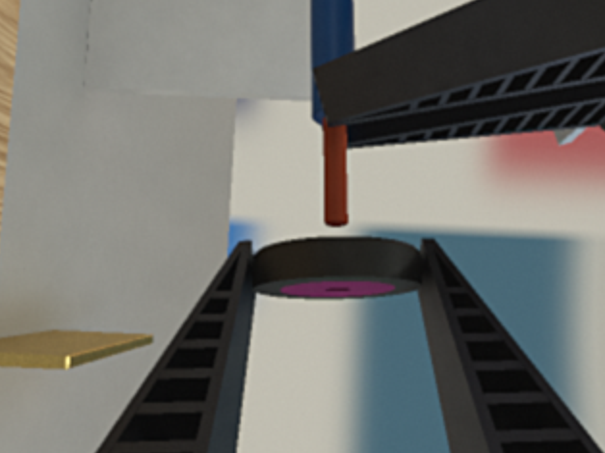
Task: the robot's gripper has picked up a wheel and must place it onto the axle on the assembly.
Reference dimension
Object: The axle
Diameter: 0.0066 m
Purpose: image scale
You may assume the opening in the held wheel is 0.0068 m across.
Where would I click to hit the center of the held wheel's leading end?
(337, 254)
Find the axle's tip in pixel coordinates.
(336, 224)
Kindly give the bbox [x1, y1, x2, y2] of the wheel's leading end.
[253, 234, 419, 268]
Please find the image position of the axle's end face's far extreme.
(336, 227)
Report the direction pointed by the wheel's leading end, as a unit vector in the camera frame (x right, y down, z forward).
[-0.02, -0.98, 0.20]
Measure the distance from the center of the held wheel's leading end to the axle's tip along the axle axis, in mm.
8.1 mm
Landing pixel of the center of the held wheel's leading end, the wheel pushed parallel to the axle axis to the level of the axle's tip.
(336, 224)
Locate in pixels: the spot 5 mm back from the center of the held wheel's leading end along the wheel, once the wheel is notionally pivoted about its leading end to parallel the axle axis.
(337, 272)
